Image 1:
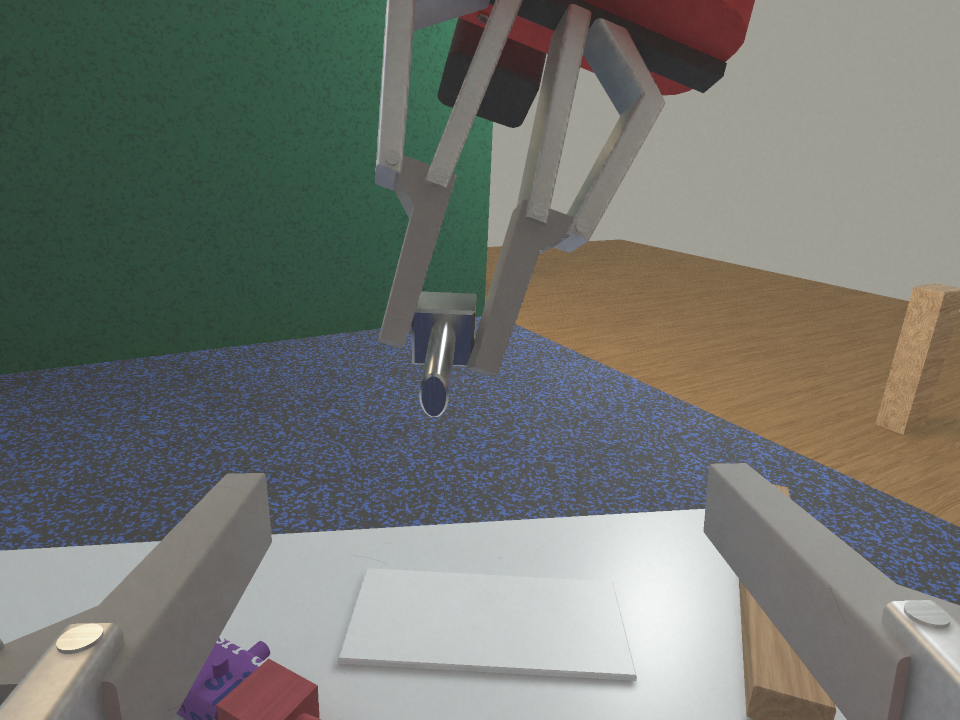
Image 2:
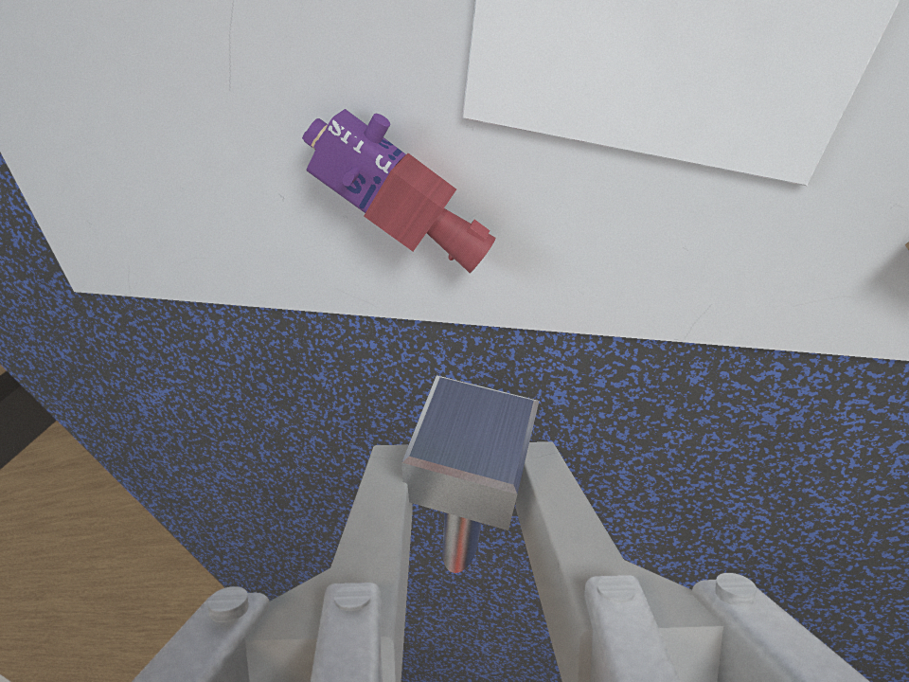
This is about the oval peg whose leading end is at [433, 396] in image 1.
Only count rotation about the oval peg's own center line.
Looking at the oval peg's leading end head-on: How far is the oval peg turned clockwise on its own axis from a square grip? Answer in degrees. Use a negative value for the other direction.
-18
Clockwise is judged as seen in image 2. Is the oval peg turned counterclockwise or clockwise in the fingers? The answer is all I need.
Clockwise
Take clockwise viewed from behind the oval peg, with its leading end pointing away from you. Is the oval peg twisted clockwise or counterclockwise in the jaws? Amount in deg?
Clockwise, 18°
